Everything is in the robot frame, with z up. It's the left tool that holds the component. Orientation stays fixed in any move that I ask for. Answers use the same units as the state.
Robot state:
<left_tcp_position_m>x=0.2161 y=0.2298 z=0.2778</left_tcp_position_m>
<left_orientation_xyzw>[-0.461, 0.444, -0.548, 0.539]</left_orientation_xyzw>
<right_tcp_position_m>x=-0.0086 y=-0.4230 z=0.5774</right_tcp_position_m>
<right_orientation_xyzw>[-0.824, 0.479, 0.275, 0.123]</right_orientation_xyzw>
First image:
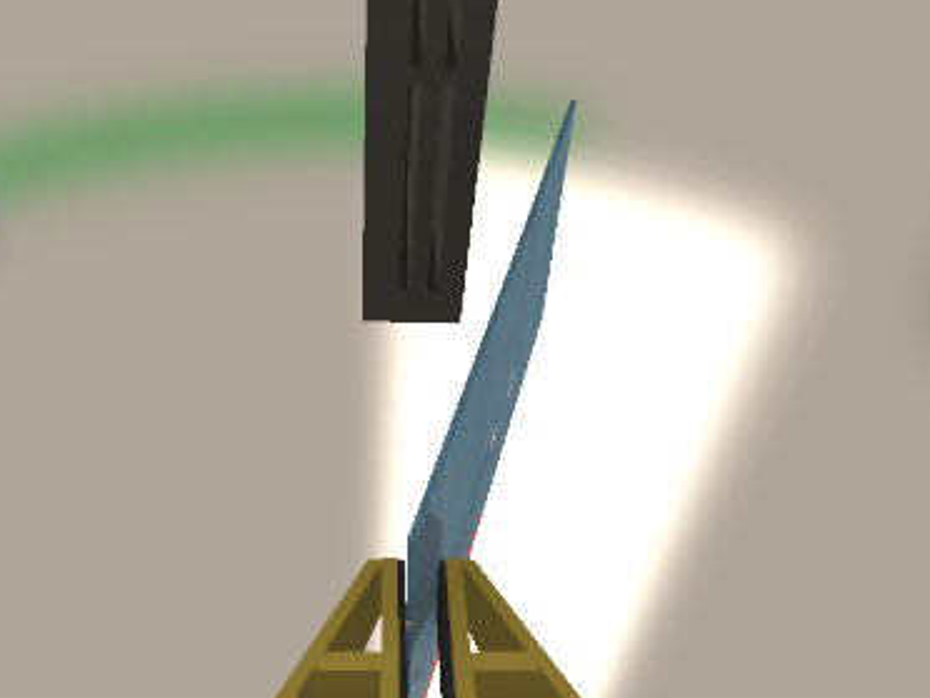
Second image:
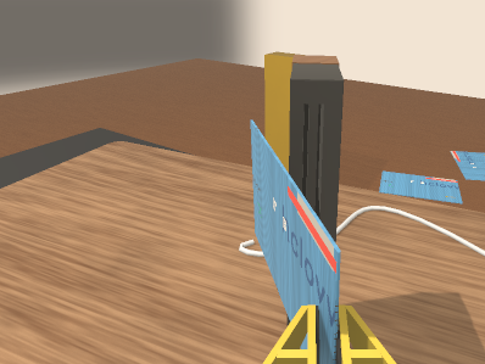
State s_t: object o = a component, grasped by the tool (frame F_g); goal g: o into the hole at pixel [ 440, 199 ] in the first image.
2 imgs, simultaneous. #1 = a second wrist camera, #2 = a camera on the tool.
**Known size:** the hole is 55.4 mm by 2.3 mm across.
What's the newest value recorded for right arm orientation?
[-0.824, 0.479, 0.275, 0.123]
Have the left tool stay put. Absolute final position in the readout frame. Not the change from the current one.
x=0.2161 y=0.2298 z=0.2778
